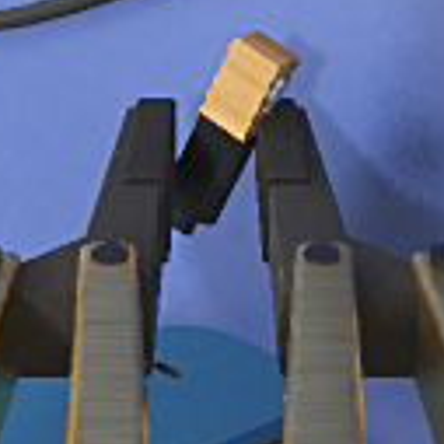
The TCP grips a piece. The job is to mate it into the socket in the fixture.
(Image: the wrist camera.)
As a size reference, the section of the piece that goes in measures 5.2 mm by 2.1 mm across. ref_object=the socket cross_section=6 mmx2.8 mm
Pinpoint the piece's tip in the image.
(178, 227)

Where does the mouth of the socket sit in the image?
(167, 369)

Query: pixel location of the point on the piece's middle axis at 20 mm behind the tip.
(225, 133)

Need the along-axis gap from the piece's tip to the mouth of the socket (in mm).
26.2

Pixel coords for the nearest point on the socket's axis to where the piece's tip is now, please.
(187, 226)

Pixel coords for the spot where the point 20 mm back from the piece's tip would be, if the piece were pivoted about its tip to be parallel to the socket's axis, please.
(195, 114)

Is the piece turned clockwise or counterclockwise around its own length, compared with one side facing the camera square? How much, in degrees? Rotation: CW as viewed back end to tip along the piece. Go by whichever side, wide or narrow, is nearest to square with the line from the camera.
Can't tell exactly from this view: probably between 62° clockwise and 9° clockwise. I'd look again from closer, or from another side.

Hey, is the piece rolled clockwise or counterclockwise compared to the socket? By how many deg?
Unclear from this view: probably between 3° clockwise and 50° counterclockwise. A closer look or another angle would help.

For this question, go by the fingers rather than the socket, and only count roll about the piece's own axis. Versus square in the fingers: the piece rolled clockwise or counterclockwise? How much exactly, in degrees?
Can't tell exactly from this view: probably between 39° clockwise and 14° counterclockwise. A closer look or another angle would help.

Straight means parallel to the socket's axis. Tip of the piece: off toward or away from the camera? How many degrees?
Away, 14°

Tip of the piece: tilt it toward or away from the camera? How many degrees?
Toward, 14°

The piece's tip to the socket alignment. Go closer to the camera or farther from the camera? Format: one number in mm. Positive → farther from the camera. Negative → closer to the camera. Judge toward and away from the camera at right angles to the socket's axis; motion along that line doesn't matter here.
+1.4

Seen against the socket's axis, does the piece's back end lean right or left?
right

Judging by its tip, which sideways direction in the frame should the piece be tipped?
Right
